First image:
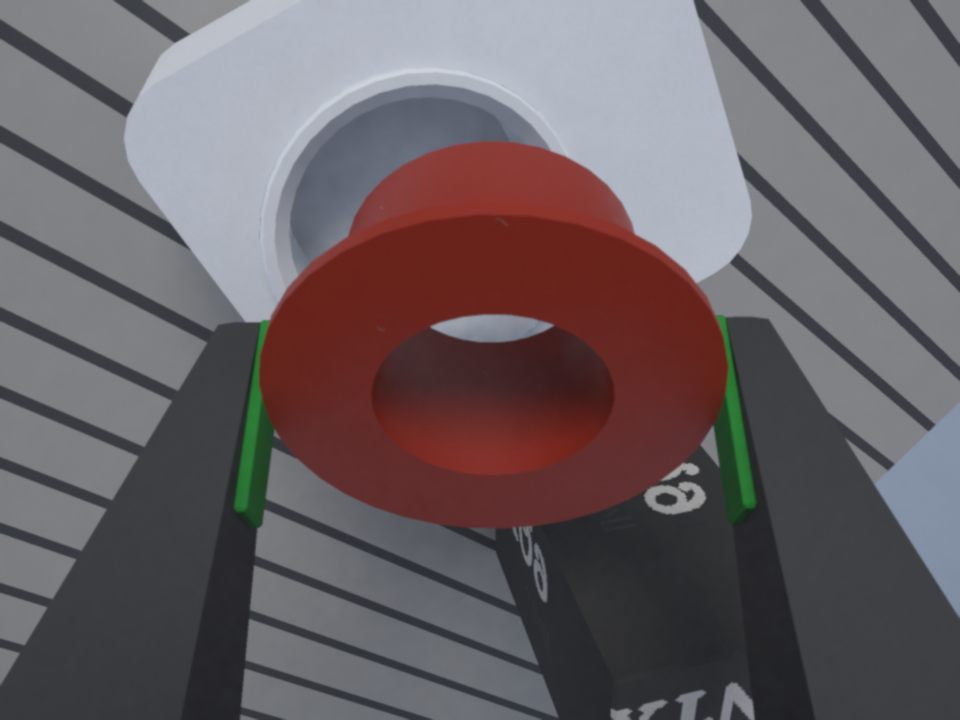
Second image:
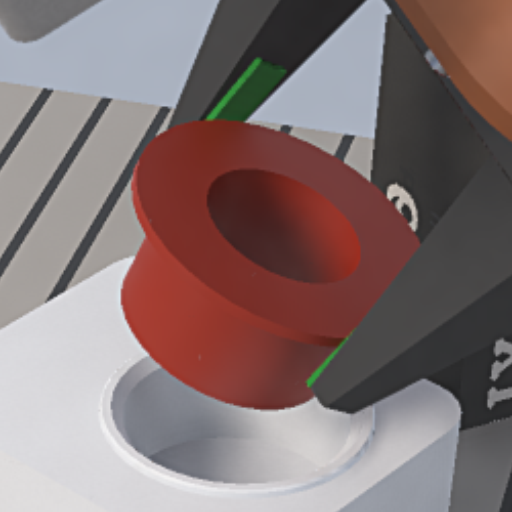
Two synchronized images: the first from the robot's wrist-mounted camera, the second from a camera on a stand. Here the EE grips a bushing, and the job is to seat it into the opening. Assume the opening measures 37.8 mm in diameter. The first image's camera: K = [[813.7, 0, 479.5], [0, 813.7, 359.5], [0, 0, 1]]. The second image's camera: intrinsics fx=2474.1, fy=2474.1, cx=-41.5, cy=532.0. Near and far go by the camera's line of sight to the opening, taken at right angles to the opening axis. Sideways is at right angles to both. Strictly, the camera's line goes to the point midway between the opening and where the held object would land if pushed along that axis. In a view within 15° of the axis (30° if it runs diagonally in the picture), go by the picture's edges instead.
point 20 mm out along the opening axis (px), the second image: (243, 306)
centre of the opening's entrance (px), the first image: (428, 238)

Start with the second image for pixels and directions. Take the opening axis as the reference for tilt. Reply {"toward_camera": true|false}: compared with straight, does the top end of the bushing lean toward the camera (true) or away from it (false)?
{"toward_camera": true}

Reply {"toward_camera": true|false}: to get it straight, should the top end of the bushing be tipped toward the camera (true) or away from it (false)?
{"toward_camera": false}
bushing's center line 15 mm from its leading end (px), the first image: (492, 352)
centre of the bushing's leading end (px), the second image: (226, 327)

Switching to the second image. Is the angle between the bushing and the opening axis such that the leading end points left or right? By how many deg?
21.0° left

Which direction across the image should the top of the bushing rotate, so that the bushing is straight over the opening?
Left

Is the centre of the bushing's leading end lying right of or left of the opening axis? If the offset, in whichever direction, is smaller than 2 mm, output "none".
left

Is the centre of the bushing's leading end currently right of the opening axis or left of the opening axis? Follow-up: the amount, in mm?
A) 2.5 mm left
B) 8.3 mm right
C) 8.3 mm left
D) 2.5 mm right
A
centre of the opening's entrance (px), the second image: (236, 407)
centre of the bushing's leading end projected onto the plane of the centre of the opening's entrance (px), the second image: (222, 388)
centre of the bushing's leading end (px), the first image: (491, 269)
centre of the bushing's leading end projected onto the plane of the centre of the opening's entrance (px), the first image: (469, 236)
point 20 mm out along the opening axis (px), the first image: (460, 298)

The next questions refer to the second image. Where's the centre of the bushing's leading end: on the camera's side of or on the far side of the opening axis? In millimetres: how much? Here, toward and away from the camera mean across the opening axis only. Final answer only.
5.4 mm to the far side

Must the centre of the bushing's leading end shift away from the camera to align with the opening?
no
